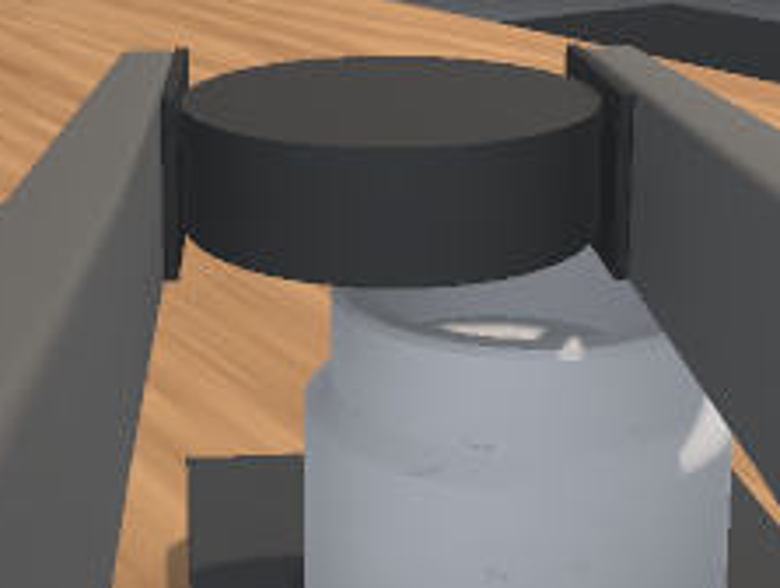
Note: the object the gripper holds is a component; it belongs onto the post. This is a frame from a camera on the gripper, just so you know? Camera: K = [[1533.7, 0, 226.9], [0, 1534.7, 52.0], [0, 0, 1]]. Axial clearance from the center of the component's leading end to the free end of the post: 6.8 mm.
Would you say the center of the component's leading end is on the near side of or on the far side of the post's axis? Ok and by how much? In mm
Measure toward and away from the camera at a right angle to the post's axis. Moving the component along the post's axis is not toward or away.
Near side, 2.4 mm

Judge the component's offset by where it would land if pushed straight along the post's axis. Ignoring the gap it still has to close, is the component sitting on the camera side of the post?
Yes

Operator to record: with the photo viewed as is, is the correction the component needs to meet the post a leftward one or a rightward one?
Rightward

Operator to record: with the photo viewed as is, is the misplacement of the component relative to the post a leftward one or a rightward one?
Leftward

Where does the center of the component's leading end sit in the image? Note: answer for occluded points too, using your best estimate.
(388, 220)

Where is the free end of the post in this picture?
(515, 283)

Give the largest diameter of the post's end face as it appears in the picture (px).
363 px

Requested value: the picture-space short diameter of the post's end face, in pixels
116 px

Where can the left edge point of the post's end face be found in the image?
(338, 277)

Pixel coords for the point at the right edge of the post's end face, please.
(698, 290)

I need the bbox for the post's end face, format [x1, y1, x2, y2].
[338, 231, 700, 349]

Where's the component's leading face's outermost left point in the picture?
(186, 216)

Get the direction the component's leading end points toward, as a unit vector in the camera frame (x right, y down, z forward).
[0.02, 0.98, 0.19]

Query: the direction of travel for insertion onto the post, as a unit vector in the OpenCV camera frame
[0.01, 0.98, 0.18]

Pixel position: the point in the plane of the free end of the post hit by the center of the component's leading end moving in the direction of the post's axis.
(387, 287)

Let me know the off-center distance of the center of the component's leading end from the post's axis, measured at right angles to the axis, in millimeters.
12.6 mm

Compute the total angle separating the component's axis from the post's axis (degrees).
1 degree
